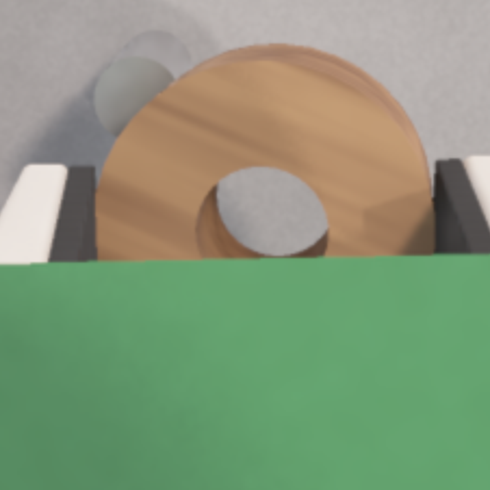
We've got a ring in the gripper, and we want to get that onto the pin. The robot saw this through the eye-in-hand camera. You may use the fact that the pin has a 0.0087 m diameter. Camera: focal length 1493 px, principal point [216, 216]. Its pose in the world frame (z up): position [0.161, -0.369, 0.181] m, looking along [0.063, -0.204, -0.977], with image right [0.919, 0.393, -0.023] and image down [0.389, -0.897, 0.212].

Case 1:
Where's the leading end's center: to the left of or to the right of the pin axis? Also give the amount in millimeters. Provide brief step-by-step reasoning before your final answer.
Leading end at [276, 197], pin at [137, 99]
Gap along the axis ≈ 8.7 mm
Pushed straight on, it lands at [275, 180]
Its miss has a component of 137.9 px right
Scale that way ≈ 9.89 px/mm
Offset = 137.9 / 9.89 = 13.9 mm
Answer: Right, 13.9 mm
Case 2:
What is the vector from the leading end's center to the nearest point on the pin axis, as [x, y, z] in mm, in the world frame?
[-16.0, 2.0, 0.0]
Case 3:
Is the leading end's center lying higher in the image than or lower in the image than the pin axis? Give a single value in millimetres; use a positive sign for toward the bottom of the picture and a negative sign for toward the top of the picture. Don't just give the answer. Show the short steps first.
Leading end at [276, 197], pin at [137, 99]
Gap along the axis ≈ 8.7 mm
Pushed straight on, it lands at [275, 180]
Its miss has a component of 79.9 px toward the bottom of the picture
Scale that way ≈ 9.78 px/mm
Offset = 79.9 / 9.78 = 8.2 mm
Answer: +8.2
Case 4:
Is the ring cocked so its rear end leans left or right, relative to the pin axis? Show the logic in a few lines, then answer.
Leading end at [276, 197]
10 mm back along its center line: [267, 219]
If it were straight, that would be at [278, 219]
The difference has a component of 11.1 px left
At about 11.2 px/mm, that's 11.1 / 11.2 = 1.0 mm
Its rear end leans asin(1.0 / 10) = 6° that way, so its leading end points right
Answer: Left
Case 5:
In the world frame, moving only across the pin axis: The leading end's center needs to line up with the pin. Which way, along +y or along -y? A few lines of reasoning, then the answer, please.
Move right ≈ -13.9 mm, along [0.92, 0.39, 0.00]
Move toward the bottom of the picture ≈ -8.2 mm, along [0.39, -0.92, 0.00]
y: -13.9 × 0.39 + -8.2 × -0.92 = 2.1 mm
Answer: +y
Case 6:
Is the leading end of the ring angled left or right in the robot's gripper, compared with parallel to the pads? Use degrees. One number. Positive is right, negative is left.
+7
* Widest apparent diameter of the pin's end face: 87 px
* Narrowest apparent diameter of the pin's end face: 85 px
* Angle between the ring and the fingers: 14 degrees
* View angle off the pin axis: 9 degrees
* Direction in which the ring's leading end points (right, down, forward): [0.12, -0.21, 0.97]
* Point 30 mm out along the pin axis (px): [109, 150]
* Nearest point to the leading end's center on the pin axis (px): [130, 112]
